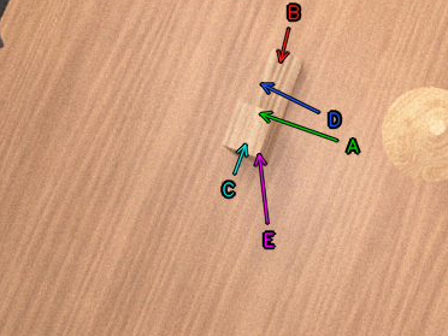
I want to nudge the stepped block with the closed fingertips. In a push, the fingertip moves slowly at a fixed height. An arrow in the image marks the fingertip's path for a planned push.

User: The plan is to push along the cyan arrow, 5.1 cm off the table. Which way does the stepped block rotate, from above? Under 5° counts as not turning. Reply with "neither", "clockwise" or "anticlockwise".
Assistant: neither
